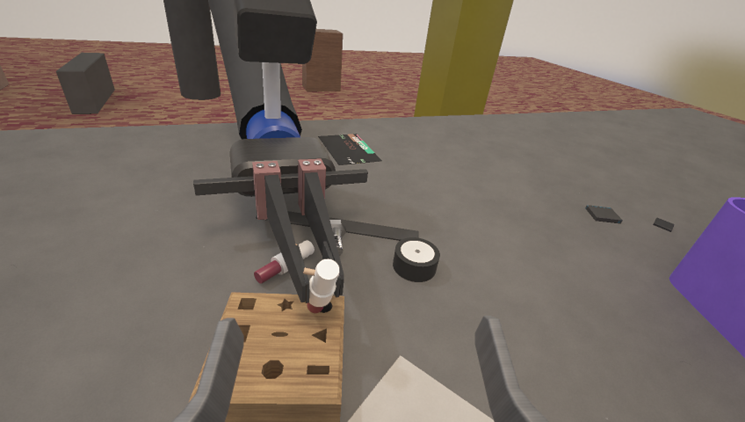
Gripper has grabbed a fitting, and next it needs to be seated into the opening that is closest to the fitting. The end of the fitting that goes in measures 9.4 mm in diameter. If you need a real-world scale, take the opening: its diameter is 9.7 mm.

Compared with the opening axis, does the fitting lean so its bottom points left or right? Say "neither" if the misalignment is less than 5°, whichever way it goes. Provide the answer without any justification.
Left
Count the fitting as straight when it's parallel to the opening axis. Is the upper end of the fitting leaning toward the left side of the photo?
No
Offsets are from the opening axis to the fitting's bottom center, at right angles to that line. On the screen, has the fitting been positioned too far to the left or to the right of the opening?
It has been positioned too far to the left.
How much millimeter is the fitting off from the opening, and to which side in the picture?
5.0 mm to the left
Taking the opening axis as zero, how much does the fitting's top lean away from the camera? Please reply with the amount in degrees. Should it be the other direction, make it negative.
-20
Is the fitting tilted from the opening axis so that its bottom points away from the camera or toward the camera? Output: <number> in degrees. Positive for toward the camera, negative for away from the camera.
-20
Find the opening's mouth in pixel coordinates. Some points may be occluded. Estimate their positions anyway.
x=324, y=306
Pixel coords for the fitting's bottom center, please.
x=315, y=305
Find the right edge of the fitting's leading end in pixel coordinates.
x=322, y=305
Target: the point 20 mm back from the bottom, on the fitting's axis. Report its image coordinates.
x=320, y=291
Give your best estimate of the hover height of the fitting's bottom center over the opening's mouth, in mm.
2.1 mm
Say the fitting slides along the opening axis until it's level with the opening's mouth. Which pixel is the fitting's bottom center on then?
x=315, y=308
